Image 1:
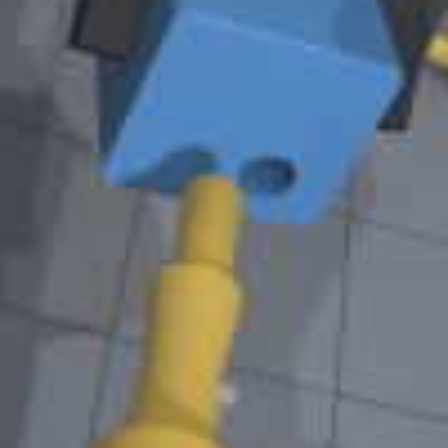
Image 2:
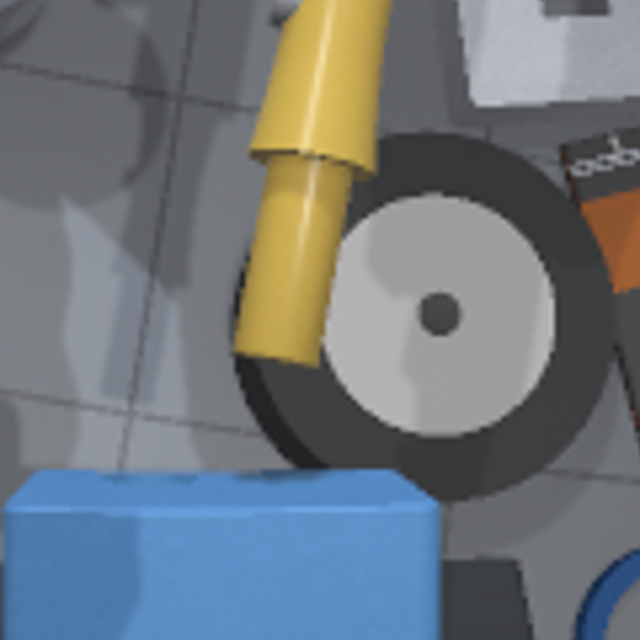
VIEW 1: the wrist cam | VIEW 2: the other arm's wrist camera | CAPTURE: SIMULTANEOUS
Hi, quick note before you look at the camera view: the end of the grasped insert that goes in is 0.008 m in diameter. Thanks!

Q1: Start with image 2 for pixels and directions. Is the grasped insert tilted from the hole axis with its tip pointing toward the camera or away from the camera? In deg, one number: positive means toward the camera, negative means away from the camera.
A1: 5
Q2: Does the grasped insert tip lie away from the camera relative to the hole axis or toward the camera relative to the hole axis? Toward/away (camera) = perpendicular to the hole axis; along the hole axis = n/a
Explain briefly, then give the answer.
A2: Image 2: tip at (274, 360), hole at (150, 479)
Image 1: tip at (212, 195), hole at (266, 178)
Let g be the gap along the axis, d the offset away from image 2's camera, and s the offset to the right in image 2
s ≈ 11.4 mm
In image 2 it looks 10.8 mm out along the axis: 0.99 g + 0.1 d = 10.8
In image 1 it looks -7.6 mm across the axis (right is positive): -0.54 d - 0.84 s = -7.6
Solving: g = 11.3 mm, d = -3.7 mm
=> toward
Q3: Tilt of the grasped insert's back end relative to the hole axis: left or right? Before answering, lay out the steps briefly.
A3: Tip at (274, 360)
30 mm back along its center line: (331, 48)
If it were straight, that would be at (272, 37)
The difference has a component of 60.6 px right
At about 10.58 px/mm, that's 60.6 / 10.58 = 5.7 mm
Its back end leans asin(5.7 / 30) = 11° that way, so its tip points left
=> right
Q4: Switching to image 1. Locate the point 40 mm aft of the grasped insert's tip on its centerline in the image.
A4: (169, 431)
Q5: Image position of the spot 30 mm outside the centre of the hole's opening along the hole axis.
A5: (292, 333)
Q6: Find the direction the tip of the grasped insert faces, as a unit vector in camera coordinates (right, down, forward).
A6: [0.20, -0.60, 0.78]
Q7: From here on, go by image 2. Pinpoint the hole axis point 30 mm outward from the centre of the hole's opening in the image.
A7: (151, 162)
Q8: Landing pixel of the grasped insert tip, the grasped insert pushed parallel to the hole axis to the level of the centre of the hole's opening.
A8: (275, 482)
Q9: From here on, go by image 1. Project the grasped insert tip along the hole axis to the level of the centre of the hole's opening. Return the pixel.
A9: (205, 141)
